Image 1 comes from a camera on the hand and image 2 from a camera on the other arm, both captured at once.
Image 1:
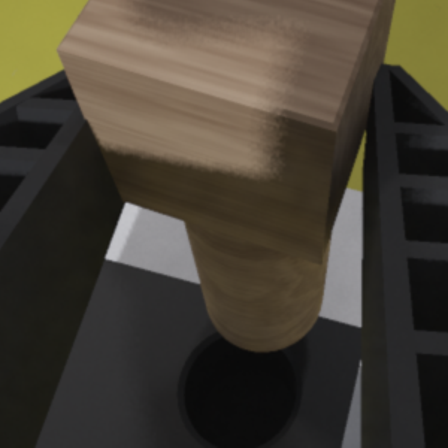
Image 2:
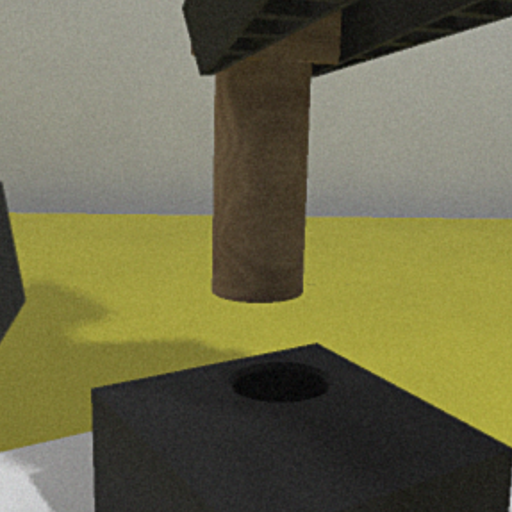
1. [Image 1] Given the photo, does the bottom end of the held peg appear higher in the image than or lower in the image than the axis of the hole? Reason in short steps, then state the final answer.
Tip at (264, 291), hole at (240, 388)
Gap along the axis ≈ 20.8 mm
Pushed straight in, it lands at (267, 320)
Its miss has a component of 67.9 px up in the image
Scale that way ≈ 4.44 px/mm
Offset = 67.9 / 4.44 = 15.3 mm
So: higher
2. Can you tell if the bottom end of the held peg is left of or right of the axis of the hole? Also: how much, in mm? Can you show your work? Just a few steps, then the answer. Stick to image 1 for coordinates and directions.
Tip at (264, 291), hole at (240, 388)
Gap along the axis ≈ 20.8 mm
Pushed straight in, it lands at (267, 320)
Its miss has a component of 24.5 px right
Scale that way ≈ 4.32 px/mm
Offset = 24.5 / 4.32 = 5.7 mm
So: right, 5.7 mm
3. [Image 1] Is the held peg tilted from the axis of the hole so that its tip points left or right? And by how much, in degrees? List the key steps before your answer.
Tip at (264, 291)
50 mm back along its center line: (258, 185)
If it were straight, that would be at (253, 186)
The difference has a component of 4.9 px right
At about 6.31 px/mm, that's 4.9 / 6.31 = 0.8 mm
Its upper end leans asin(0.8 / 50) = 1° that way, so its tip points left
So: left, 1°
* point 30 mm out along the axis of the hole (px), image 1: (230, 353)
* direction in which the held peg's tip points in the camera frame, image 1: [-0.04, 0.56, 0.83]
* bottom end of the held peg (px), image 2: (257, 290)
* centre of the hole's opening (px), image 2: (281, 381)
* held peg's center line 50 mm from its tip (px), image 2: (262, 109)
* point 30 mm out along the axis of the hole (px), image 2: (283, 273)
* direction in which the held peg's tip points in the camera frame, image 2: [-0.05, 0.98, 0.20]
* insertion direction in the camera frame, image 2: [-0.05, 0.97, 0.22]
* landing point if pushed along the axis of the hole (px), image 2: (256, 361)
